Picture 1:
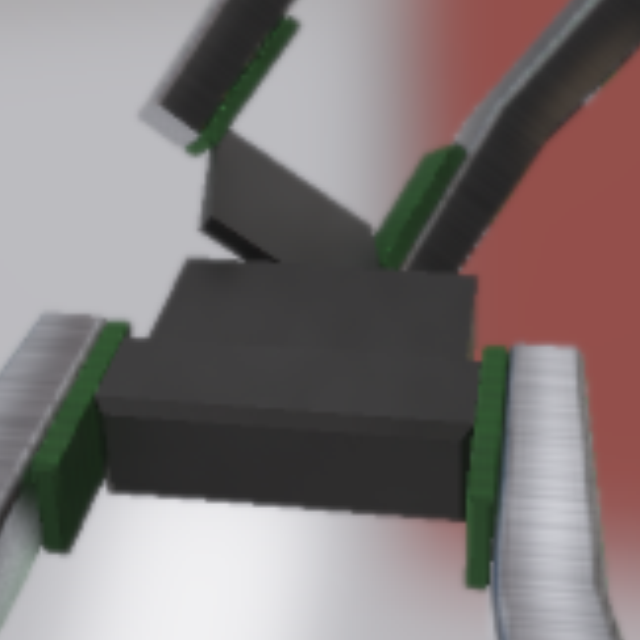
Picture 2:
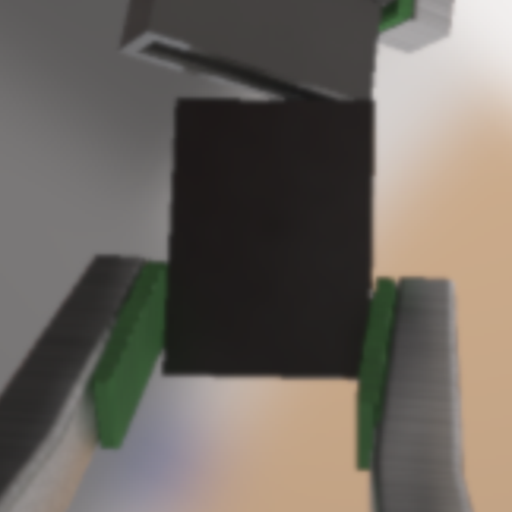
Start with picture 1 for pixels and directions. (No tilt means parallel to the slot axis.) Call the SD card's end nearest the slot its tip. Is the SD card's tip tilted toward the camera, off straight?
Yes.
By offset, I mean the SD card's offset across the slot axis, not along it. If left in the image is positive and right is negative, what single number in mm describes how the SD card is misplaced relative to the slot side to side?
+3.7 mm
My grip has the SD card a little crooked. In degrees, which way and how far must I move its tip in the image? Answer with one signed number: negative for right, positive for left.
9.3°
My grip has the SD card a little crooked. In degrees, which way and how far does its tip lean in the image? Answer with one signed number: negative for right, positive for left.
-9.3°
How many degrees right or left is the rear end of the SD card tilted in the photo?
9.3° left.
